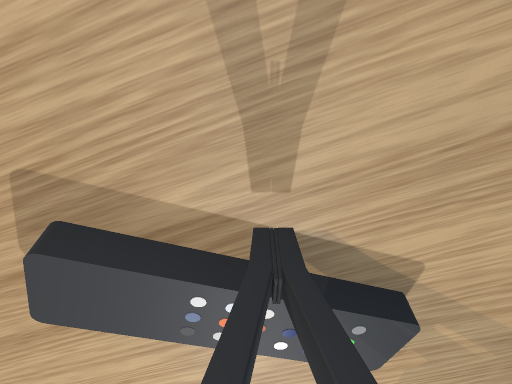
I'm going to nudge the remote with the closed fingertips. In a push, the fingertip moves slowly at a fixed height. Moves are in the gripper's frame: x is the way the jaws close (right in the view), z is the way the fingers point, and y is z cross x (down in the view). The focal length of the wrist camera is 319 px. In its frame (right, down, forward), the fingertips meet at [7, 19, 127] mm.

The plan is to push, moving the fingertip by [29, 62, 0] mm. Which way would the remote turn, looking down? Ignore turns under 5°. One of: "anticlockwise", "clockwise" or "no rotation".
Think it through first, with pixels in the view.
The push goes from [272, 239] to [323, 327].
In the view, it goes mostly down.
The center of mass is at [235, 306]. Projected to the push's height, it's at [234, 315].
The push's line passes right of the center of mass.
Pushing down, right of the center of mass, turns it clockwise.
Answer: clockwise

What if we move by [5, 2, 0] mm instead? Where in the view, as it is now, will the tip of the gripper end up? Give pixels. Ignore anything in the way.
[283, 243]

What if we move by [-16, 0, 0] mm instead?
[232, 240]

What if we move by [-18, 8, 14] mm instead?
[229, 231]

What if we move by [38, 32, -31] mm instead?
[373, 357]
